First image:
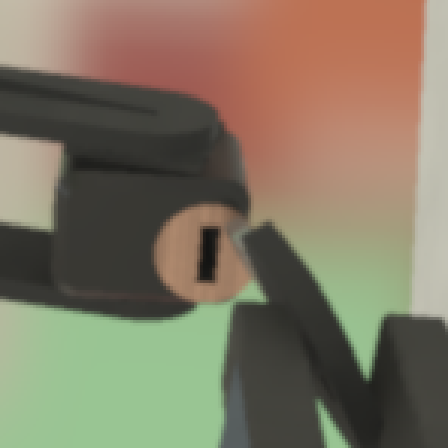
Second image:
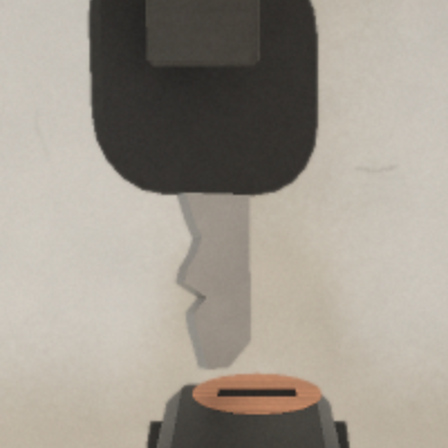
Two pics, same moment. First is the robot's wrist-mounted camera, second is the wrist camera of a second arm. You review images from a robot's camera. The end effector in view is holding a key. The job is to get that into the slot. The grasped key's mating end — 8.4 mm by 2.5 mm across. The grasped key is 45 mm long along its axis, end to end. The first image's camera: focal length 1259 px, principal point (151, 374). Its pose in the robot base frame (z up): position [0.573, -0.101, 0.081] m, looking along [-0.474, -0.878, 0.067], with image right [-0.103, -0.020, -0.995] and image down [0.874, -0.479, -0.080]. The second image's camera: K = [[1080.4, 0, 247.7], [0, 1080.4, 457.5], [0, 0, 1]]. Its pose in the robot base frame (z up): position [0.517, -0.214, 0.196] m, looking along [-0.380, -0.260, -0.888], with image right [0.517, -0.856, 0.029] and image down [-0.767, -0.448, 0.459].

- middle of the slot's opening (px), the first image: (208, 254)
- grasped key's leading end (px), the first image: (234, 228)
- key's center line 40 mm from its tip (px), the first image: (342, 380)
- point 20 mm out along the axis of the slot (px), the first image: (214, 325)
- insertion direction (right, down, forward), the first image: [0.00, -0.51, 0.86]
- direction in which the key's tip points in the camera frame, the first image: [-0.23, -0.50, 0.84]
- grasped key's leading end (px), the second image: (213, 368)
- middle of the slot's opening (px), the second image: (257, 393)
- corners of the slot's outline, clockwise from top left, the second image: (218, 389), (295, 389), (296, 397), (217, 397)
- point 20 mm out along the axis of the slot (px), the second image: (257, 210)
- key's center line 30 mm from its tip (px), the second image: (208, 92)
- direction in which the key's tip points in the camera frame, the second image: [0.01, 0.99, 0.15]
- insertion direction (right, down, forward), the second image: [0.00, 0.93, 0.37]
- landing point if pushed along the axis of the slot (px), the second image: (213, 384)
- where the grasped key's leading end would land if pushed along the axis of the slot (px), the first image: (233, 222)

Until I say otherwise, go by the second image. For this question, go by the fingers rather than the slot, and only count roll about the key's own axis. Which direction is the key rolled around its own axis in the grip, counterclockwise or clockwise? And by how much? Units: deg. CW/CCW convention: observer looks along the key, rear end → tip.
counterclockwise, 30°

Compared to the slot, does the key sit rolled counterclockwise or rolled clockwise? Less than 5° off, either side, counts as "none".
counterclockwise

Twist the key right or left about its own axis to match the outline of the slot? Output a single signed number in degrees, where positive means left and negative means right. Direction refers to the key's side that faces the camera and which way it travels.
28

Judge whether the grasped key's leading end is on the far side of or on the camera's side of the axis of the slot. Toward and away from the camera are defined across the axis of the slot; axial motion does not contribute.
far side

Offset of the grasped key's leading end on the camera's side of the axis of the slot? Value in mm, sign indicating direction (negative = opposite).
-3.0

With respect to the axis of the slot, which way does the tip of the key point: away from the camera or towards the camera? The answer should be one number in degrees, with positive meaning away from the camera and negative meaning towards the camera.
-13

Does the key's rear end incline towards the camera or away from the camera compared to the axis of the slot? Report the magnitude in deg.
away, 13°

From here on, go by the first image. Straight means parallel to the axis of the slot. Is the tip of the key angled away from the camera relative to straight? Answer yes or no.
no
